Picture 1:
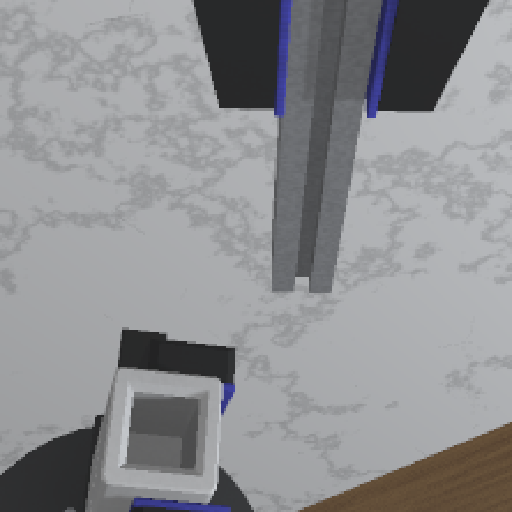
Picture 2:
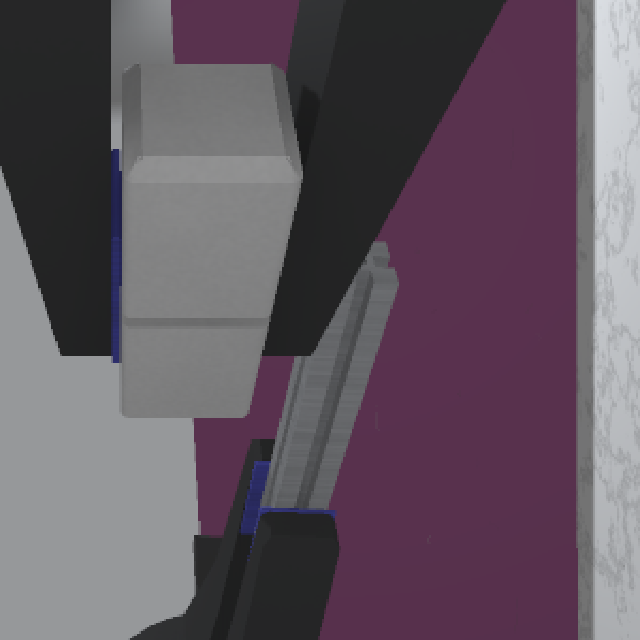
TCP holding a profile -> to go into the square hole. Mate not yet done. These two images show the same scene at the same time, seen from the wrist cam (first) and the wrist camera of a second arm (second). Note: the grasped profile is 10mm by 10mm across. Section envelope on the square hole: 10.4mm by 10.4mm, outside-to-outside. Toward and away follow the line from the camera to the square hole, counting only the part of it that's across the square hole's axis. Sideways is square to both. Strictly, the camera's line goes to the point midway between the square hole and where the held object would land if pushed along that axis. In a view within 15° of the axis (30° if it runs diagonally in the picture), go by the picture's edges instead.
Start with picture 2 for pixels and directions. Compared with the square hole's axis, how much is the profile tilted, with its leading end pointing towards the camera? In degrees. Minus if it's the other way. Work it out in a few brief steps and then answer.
Leading end at (359, 260)
50 mm back along its center line: (304, 462)
If it were straight, that would be at (305, 422)
The difference has a component of 41.8 px nearer to the camera
At about 4.47 px/mm, that's 41.8 / 4.47 = 9.4 mm
Its back end leans asin(9.4 / 50) = 11° that way, so its leading end points further from the camera
=> -11

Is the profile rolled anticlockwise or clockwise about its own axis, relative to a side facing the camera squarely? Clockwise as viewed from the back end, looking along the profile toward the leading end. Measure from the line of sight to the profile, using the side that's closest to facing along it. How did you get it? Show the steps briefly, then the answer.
Across its leading end, its midline runs from (327, 259) to (392, 262)
Square to the camera, that would run from (327, 252) to (392, 268)
So it's rolled about 19° clockwise
=> clockwise

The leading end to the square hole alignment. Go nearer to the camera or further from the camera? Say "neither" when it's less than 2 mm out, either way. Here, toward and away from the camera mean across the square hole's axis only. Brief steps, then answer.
Picture 2: leading end at (359, 260), square hole at (181, 365)
Picture 1: leading end at (300, 264), square hole at (164, 427)
Let g be the gap along the axis, d the offset away from picture 2's camera, and s the offset to the right in picture 2
s ≈ 21.4 mm
In picture 2 it looks -19.1 mm out along the axis: 0.55 g - 0.82 d + 0.13 s = -19.1
In picture 1 it looks 32.1 mm out along the axis: 0.32 g + 0.52 d + 0.79 s = 32.1
Solving: g = 2.0 mm, d = 28.0 mm
=> nearer

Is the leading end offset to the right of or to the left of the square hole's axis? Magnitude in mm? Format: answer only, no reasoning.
21.4 mm right

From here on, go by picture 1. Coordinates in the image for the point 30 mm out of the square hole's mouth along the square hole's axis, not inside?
(195, 350)

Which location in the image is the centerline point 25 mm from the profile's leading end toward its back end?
(308, 192)

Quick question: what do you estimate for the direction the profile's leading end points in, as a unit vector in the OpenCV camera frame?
[-0.01, 0.65, 0.76]

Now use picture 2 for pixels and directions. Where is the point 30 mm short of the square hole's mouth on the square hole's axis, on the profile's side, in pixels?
(171, 465)

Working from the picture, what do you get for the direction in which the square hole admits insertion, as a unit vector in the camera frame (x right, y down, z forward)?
[0.00, -0.61, -0.79]

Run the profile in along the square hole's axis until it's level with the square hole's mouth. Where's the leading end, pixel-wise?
(362, 252)

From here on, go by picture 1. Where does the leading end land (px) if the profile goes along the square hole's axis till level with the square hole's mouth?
(298, 269)

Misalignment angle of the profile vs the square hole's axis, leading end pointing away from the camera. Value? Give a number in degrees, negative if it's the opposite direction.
6

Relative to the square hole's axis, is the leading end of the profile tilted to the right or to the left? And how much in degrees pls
9 deg right
